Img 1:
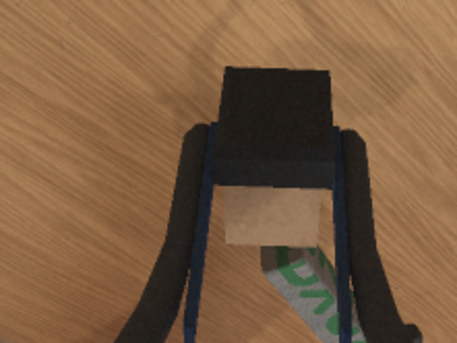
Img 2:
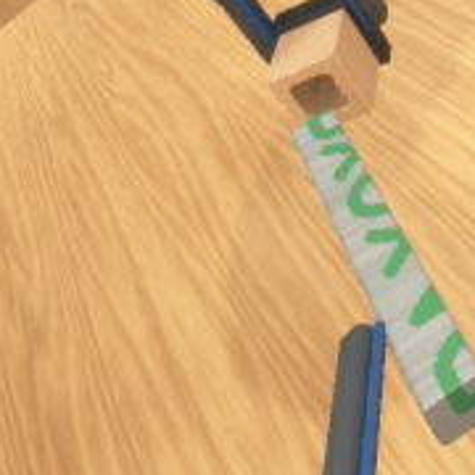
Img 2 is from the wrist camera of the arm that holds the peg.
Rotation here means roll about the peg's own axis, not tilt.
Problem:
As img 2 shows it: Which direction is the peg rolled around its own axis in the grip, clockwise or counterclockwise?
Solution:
Counterclockwise
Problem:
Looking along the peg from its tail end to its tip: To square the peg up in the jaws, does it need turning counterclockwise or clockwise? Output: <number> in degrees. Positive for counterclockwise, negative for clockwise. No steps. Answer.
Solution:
-22
